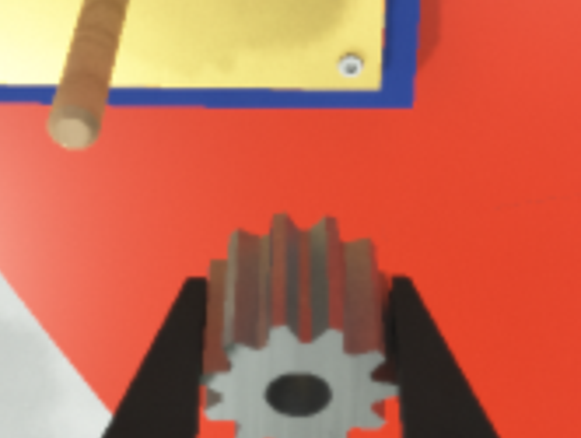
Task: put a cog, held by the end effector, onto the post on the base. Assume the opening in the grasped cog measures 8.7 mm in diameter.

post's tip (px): [72, 133]
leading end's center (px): [297, 280]
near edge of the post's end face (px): [72, 118]
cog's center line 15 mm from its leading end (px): [298, 355]
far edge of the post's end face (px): [71, 147]
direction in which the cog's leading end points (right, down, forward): [-0.03, -0.44, 0.90]
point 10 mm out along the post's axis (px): [61, 175]
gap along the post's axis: 11 mm
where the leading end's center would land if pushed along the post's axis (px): [297, 231]

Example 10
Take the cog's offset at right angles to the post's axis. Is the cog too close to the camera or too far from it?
Too far

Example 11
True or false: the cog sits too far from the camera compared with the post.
True
